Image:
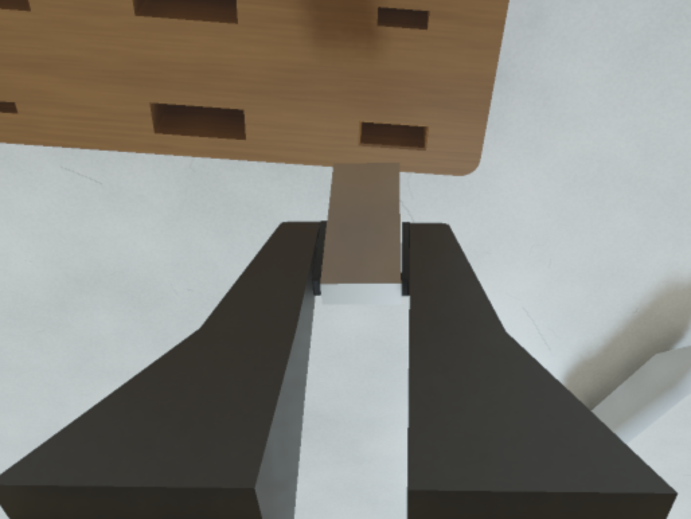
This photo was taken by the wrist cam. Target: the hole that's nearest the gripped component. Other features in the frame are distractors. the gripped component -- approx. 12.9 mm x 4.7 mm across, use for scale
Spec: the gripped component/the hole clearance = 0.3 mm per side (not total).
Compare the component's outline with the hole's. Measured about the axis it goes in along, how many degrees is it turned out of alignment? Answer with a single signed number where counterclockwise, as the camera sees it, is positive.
+4 degrees
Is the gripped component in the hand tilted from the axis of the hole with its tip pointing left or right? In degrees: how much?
1° left
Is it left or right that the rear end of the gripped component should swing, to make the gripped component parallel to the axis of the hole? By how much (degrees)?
1° left
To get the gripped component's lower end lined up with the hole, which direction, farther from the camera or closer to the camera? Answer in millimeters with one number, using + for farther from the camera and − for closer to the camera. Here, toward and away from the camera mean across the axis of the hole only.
-1
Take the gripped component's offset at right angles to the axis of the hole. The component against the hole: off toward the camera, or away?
away
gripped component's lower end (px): (366, 172)
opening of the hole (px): (393, 136)
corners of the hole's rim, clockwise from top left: (361, 122), (426, 127), (424, 149), (360, 144)
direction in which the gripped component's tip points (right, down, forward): [-0.01, -0.64, 0.77]
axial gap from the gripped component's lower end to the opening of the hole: 11 mm
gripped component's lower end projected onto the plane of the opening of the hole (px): (369, 139)
